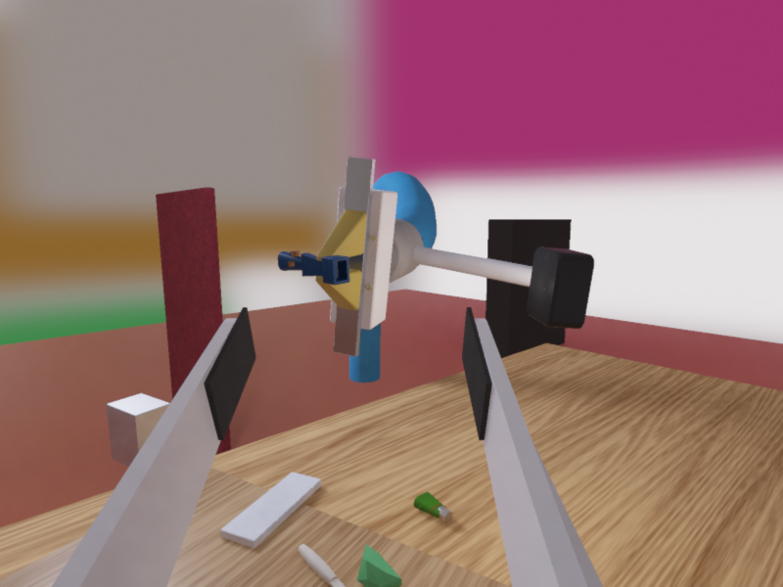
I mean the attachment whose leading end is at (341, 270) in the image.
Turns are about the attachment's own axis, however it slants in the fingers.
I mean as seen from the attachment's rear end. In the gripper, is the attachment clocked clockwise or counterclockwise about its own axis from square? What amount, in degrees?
Clockwise, 4.5 degrees
